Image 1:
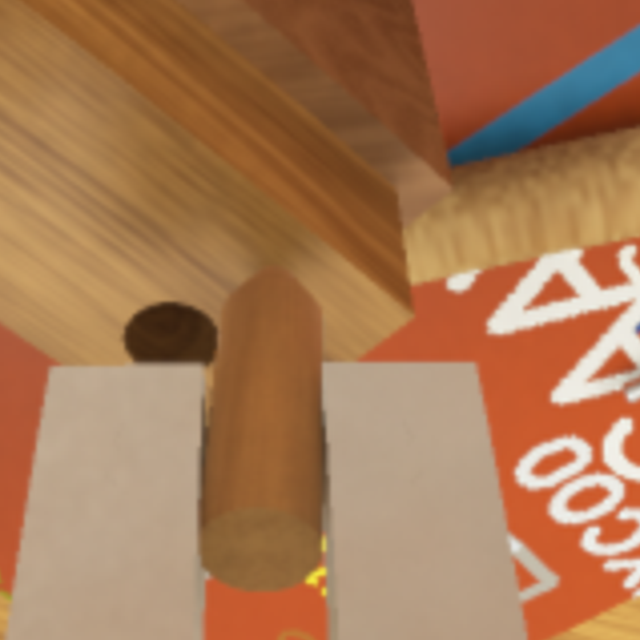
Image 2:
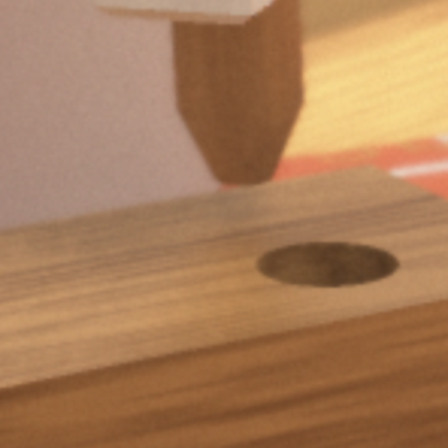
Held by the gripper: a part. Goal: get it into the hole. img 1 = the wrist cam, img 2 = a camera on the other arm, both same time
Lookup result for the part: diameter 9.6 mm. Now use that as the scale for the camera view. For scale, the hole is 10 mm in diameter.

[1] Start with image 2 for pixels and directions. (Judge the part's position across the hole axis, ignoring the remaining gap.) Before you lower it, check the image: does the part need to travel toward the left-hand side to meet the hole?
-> No
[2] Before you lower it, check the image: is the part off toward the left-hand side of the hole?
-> Yes
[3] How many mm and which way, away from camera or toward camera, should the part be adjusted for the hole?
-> 13 mm toward the camera.
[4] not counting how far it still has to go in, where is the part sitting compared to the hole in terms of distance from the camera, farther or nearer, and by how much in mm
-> farther, 13 mm
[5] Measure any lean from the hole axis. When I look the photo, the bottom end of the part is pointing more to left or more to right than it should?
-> right
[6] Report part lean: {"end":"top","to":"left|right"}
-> {"end":"top","to":"left"}
